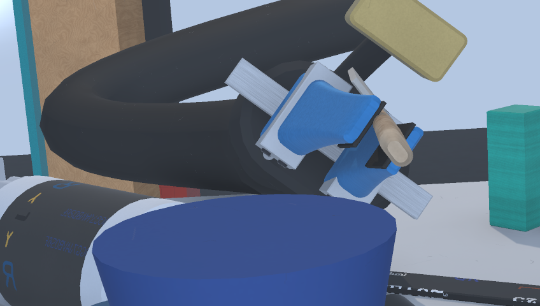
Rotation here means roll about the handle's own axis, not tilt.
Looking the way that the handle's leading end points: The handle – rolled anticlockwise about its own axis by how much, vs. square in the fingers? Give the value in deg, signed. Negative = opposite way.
15.4

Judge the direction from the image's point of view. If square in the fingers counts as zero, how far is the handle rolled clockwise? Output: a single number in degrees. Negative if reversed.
15.4
